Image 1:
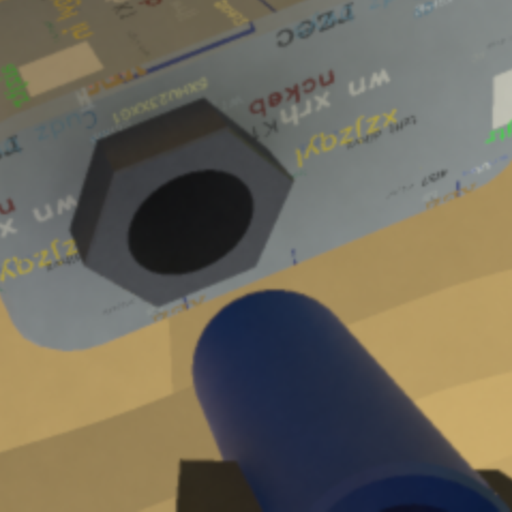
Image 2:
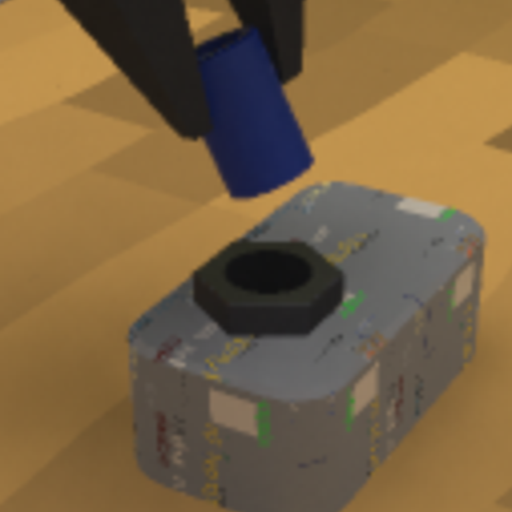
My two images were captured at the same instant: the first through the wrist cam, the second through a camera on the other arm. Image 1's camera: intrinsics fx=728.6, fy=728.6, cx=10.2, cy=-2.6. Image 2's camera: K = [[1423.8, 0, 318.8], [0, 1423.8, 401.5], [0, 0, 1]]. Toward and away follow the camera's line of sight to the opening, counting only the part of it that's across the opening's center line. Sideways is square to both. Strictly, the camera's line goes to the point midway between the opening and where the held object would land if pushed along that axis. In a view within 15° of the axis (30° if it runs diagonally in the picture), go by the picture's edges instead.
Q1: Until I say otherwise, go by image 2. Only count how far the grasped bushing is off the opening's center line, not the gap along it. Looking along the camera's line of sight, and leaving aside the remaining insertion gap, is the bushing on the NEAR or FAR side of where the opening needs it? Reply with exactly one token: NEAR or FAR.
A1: NEAR

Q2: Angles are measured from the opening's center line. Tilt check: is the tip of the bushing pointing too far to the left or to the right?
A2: right

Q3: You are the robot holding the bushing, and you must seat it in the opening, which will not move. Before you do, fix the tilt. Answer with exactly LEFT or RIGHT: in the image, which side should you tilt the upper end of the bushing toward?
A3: RIGHT

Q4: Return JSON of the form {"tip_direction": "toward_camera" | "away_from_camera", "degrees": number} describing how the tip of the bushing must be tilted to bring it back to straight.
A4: {"tip_direction": "away_from_camera", "degrees": 9}

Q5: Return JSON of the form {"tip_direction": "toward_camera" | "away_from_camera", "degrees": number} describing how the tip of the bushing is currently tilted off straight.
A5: {"tip_direction": "toward_camera", "degrees": 9}

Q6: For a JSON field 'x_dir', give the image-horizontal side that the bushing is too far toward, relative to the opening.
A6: right

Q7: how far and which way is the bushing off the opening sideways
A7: 1 mm right
